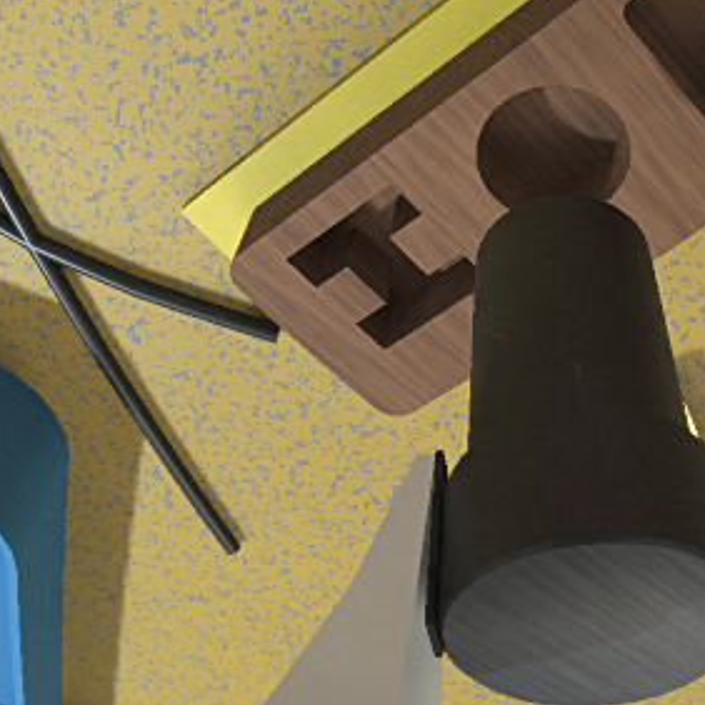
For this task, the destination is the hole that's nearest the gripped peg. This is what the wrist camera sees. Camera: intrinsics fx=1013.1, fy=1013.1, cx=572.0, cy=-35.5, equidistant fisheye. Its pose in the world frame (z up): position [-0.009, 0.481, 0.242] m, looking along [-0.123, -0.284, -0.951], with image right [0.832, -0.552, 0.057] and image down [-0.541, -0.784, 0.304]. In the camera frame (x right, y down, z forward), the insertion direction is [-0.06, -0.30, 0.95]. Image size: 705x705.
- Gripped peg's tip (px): (563, 269)
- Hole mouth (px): (553, 155)
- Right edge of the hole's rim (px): (631, 148)
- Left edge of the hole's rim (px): (476, 161)
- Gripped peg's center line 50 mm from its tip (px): (587, 537)
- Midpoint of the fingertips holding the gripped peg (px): (580, 459)
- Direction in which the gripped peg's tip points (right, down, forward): [-0.06, -0.30, 0.95]
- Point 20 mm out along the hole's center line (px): (559, 217)
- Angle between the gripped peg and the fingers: 0 deg
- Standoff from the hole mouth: 33.1 mm
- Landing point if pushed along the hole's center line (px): (554, 158)
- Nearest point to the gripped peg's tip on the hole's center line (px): (563, 265)
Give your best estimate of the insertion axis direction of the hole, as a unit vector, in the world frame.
[0.00, 0.00, -1.00]
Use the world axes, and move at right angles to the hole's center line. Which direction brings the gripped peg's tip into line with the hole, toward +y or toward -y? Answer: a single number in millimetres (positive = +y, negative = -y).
+0.6
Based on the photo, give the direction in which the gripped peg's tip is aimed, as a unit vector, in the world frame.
[0.00, 0.00, -1.00]
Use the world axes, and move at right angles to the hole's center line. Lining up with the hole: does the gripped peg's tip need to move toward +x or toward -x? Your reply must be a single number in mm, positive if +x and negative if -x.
+0.3
